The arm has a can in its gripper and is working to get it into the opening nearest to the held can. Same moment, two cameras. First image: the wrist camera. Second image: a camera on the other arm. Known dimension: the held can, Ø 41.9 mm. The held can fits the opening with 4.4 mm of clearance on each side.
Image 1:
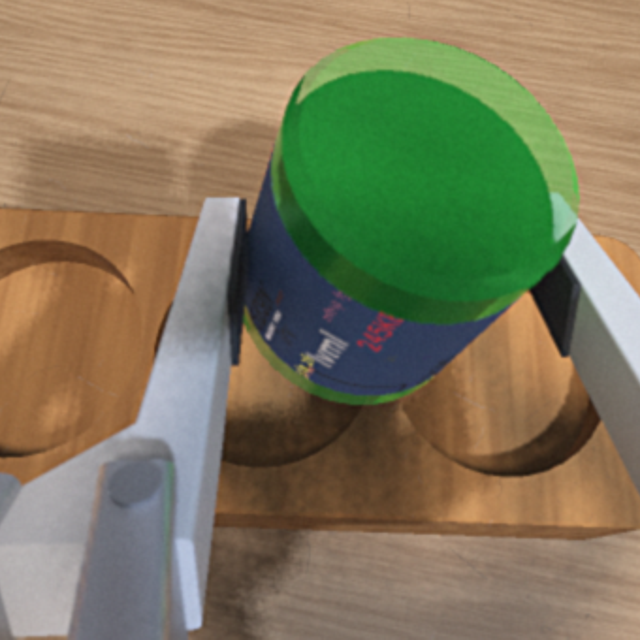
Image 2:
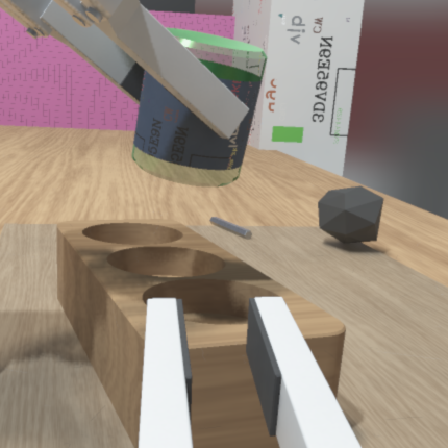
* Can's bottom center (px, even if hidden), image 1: (349, 293)
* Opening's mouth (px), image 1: (265, 351)
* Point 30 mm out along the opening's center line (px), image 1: (258, 308)
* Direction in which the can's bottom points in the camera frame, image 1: [-0.24, 0.52, 0.82]
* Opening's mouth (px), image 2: (166, 260)
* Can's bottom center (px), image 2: (184, 169)
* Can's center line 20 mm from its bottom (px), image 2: (194, 117)
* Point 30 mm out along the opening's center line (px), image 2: (169, 189)
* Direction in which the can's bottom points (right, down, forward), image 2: [-0.18, 0.88, 0.45]
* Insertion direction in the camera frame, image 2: [-0.05, 0.95, 0.30]
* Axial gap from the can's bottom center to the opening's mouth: 40.5 mm
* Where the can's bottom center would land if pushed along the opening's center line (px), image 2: (179, 271)
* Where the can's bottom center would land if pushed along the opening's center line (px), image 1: (340, 354)
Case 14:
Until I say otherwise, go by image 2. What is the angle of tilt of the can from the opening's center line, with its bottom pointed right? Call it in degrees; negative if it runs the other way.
-8
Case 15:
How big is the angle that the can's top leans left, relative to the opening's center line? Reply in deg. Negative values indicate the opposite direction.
-8
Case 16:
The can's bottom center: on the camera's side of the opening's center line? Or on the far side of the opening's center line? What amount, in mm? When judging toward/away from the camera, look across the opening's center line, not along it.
16.2 mm to the camera's side
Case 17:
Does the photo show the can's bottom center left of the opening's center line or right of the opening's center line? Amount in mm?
5.7 mm right
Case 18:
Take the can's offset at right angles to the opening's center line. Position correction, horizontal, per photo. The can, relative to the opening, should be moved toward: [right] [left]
Left
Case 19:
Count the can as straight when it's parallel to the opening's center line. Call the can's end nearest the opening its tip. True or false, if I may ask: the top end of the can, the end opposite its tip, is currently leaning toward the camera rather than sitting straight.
True
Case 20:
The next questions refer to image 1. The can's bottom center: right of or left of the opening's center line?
Right
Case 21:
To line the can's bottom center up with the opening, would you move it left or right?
Left
